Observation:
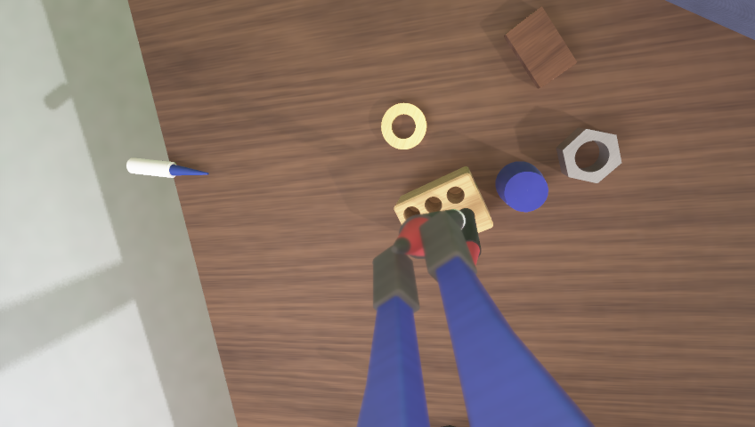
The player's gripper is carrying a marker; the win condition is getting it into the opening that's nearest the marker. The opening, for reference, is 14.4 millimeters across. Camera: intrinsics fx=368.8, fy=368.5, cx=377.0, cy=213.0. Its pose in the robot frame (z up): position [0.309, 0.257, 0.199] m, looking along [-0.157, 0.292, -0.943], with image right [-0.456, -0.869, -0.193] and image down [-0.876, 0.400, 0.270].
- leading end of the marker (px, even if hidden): (453, 220)
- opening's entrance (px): (455, 195)
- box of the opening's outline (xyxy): [446, 186, 464, 203]
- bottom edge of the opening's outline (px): (455, 203)
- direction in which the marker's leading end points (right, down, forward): [0.29, -0.03, 0.96]
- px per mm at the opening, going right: 1.3
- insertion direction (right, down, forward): [0.19, -0.27, 0.94]
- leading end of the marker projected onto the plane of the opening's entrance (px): (453, 191)
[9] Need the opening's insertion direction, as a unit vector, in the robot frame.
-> [0.00, 0.00, -1.00]
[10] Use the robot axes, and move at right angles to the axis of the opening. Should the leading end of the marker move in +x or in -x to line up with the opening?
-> -x
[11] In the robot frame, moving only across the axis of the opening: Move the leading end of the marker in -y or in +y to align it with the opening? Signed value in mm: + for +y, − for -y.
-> -0.4
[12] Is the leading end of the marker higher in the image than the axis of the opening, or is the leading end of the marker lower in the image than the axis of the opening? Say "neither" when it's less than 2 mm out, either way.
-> higher
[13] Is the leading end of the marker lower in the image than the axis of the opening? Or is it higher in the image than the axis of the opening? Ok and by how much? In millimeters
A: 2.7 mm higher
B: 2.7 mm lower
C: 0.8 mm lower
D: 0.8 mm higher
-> A
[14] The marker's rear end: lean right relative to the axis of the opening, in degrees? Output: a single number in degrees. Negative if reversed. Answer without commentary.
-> -6.0
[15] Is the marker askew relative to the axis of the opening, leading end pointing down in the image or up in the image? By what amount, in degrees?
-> 13.7 degrees down
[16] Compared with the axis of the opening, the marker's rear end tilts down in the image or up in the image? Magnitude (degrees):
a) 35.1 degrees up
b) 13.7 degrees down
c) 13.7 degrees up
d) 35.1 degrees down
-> c
